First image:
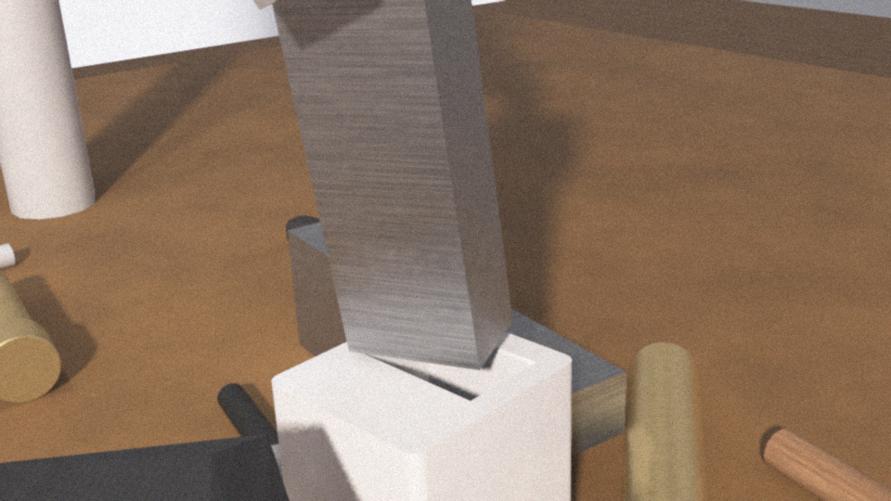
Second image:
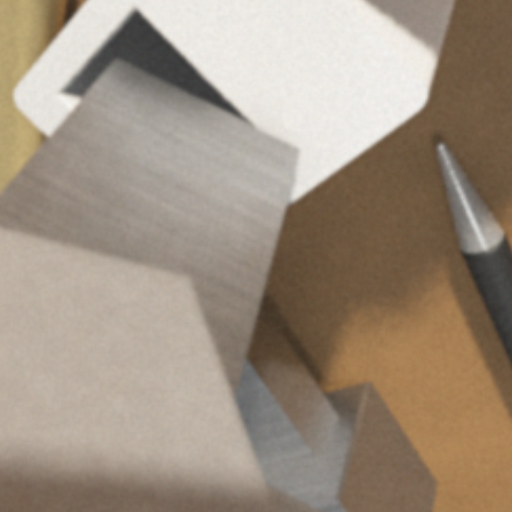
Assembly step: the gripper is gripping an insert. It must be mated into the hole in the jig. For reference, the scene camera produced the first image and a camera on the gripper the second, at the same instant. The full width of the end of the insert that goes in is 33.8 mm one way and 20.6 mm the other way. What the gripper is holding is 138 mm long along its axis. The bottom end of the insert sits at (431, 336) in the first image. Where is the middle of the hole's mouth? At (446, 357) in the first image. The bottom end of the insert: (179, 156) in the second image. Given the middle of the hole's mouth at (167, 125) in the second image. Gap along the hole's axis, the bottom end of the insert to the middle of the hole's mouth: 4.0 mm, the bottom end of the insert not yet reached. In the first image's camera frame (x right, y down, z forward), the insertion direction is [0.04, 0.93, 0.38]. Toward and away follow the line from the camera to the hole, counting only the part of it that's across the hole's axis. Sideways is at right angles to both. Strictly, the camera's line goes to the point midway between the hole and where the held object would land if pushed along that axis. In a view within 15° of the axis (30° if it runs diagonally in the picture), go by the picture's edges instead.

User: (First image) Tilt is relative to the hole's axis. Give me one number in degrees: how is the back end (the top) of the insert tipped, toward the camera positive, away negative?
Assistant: +6.0°
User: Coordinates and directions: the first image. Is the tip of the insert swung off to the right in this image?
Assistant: Yes.
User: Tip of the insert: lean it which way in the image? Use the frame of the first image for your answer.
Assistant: Left
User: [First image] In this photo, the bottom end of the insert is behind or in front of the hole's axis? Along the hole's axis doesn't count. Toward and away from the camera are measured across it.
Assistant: Behind
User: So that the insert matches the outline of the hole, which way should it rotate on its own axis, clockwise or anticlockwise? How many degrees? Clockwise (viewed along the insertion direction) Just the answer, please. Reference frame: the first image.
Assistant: 18.7° clockwise
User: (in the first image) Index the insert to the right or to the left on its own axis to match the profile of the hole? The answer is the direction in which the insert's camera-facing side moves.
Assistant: Left
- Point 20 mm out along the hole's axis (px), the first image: (443, 279)
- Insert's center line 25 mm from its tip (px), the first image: (415, 244)
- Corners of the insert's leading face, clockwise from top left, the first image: (388, 305), (512, 320), (479, 370), (349, 351)
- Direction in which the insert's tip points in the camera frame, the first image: [0.14, 0.87, 0.47]
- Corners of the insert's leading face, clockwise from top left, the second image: (116, 57), (301, 149), (239, 247), (70, 162)
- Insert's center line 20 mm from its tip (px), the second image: (154, 204)
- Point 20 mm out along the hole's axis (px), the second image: (128, 181)
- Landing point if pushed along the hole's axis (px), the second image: (186, 145)
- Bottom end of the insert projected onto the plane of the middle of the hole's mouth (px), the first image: (431, 351)
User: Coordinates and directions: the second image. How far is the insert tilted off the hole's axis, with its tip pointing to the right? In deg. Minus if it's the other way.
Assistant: -1.7
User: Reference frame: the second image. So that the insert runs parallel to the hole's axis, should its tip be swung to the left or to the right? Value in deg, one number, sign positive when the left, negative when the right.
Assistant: -1.7
